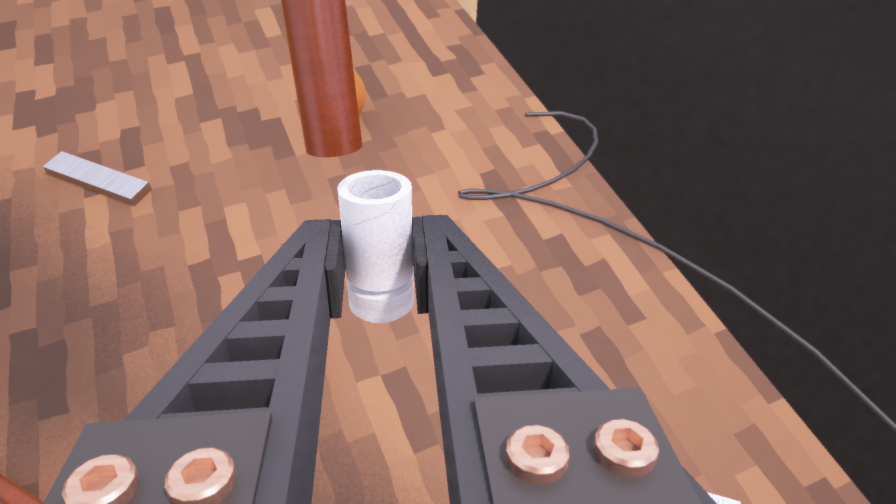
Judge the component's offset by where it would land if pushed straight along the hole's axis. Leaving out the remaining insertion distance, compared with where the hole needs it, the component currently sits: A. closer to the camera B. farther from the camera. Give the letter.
A

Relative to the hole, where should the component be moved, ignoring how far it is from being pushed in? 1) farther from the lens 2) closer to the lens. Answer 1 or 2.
1

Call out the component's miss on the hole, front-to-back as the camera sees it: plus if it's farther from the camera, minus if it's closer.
-0.9 mm

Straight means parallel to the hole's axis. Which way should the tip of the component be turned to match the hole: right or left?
Left

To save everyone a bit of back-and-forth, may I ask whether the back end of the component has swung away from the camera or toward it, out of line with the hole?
Away

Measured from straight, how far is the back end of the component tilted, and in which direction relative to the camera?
5°, away from the camera

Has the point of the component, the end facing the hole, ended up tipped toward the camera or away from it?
Toward the camera

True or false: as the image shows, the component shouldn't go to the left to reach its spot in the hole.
True
